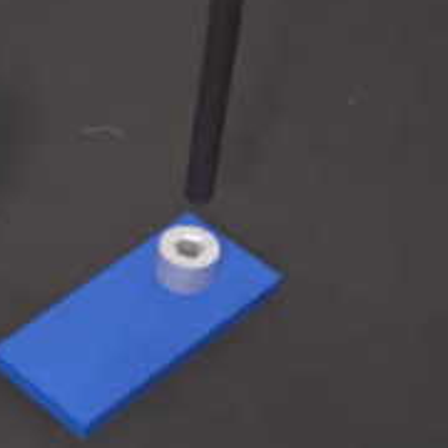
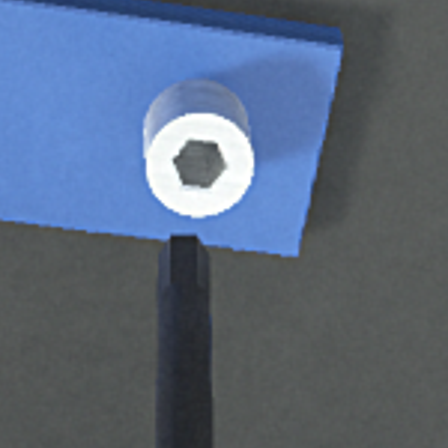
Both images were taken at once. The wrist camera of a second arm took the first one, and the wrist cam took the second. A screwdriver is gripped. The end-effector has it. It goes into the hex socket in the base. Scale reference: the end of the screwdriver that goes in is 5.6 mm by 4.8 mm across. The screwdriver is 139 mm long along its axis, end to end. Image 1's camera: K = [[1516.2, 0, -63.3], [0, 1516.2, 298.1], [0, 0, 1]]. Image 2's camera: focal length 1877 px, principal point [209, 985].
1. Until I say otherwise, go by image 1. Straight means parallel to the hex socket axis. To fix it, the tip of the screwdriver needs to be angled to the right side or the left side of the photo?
It needs to be angled to the left side.
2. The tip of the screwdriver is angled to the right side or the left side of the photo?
It is angled to the right side.
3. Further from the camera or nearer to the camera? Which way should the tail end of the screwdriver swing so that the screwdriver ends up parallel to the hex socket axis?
further
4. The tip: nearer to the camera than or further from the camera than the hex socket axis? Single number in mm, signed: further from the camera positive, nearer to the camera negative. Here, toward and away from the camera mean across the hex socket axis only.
-3
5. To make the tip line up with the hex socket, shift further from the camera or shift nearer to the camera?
further
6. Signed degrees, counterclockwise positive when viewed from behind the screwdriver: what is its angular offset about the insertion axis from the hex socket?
+8.9
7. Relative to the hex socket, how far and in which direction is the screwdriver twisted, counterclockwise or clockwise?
It's twisted 8.9° counterclockwise.
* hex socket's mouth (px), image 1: [189, 246]
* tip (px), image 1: [198, 196]
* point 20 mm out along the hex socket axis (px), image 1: [204, 173]
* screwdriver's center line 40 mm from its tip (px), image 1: [222, 33]
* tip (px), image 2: [184, 254]
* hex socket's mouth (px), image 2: [199, 165]
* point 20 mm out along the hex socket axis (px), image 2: [210, 265]
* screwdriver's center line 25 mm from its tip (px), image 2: [184, 390]
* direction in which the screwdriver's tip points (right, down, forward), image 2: [-0.01, -0.78, 0.63]
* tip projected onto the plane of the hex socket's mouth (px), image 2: [177, 174]
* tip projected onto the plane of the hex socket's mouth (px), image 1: [186, 255]
